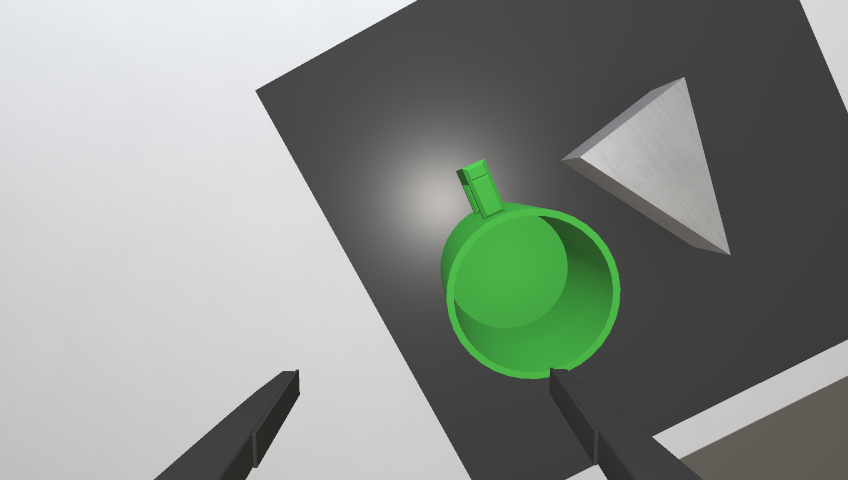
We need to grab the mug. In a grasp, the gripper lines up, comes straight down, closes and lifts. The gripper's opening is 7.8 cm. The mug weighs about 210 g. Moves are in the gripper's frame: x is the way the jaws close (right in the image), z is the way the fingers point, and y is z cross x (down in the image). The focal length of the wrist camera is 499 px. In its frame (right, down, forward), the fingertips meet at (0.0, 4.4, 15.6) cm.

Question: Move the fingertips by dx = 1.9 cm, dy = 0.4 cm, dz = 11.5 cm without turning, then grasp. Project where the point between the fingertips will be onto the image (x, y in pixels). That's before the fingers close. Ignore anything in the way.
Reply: (458, 305)

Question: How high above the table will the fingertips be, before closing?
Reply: 5.2 cm

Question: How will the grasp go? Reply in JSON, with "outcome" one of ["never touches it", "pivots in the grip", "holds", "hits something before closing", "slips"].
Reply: {"outcome": "holds"}

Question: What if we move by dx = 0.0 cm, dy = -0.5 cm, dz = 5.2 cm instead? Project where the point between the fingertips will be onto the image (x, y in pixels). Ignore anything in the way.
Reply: (423, 321)

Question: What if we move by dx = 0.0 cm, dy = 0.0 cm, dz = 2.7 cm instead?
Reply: (424, 352)

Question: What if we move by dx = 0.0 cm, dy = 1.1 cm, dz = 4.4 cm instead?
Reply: (424, 364)

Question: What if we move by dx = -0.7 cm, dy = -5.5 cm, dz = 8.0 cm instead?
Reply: (408, 198)

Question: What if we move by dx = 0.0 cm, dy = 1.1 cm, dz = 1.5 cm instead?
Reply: (424, 395)

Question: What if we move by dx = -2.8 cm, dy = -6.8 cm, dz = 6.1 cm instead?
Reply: (356, 168)

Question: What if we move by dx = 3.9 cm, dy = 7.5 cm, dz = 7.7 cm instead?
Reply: (505, 466)
